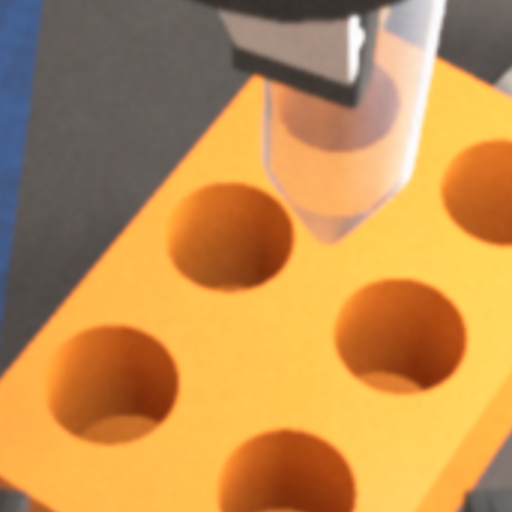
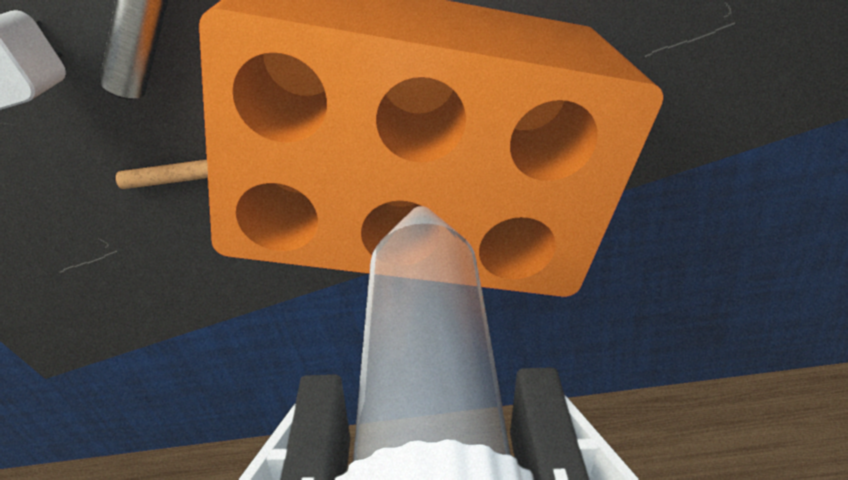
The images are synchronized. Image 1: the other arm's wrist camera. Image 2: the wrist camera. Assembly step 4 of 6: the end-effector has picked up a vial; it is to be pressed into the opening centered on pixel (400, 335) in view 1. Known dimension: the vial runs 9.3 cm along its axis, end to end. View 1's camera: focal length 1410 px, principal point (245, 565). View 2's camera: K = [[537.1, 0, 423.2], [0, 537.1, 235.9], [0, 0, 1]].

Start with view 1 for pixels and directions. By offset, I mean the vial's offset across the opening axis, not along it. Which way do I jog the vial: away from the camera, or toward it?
toward
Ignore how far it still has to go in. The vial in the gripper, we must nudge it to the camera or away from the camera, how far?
To the camera, 5.0 mm.
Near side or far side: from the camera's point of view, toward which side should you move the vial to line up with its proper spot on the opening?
Near side
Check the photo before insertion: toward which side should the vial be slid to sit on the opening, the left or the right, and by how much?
The right, 17.5 mm
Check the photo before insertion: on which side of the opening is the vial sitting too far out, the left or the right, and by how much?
The left, 17.5 mm
